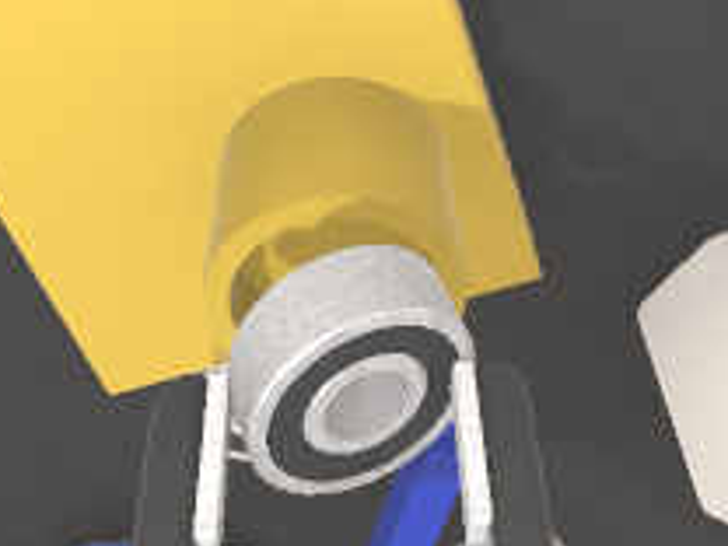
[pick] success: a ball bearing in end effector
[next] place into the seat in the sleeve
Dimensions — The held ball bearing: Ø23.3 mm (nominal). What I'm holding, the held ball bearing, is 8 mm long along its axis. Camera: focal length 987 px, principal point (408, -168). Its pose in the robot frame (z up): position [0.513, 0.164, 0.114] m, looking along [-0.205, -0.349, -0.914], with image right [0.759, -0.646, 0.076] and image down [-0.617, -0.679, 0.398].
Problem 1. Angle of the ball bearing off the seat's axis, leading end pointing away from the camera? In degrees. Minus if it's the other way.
-0.1
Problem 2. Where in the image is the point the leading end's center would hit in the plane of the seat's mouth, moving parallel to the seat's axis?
(338, 266)
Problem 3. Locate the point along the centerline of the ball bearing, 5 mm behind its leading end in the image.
(355, 376)
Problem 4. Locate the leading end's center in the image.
(339, 335)
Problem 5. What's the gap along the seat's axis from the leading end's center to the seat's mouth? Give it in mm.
8.8 mm
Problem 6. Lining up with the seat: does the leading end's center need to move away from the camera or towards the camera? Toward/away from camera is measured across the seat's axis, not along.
away
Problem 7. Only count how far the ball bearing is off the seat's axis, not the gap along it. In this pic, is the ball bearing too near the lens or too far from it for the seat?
Too near
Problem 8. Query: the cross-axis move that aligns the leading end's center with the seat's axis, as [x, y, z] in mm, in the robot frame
[-3.5, -3.4, 0.0]
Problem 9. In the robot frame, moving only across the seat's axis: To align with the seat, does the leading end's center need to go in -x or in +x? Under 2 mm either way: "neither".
-x
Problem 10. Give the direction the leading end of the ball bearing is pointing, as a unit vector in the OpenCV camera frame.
[-0.38, -0.38, 0.85]
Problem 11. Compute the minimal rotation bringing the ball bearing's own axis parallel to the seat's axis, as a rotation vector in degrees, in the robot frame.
[-12, -13, 0]
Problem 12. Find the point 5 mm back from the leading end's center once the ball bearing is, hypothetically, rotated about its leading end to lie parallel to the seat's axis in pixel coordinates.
(340, 379)
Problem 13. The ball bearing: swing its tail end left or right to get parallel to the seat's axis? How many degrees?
17.9° left
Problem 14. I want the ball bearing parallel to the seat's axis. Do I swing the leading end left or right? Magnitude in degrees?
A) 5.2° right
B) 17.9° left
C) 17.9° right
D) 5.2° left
C
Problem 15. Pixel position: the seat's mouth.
(335, 299)
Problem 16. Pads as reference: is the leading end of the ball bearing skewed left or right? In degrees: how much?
17.9° left
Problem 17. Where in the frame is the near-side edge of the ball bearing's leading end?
(338, 250)
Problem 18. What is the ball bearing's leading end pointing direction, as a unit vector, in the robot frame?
[-0.23, 0.20, -0.95]
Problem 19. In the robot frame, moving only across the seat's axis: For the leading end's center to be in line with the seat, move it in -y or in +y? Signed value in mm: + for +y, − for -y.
-3.4
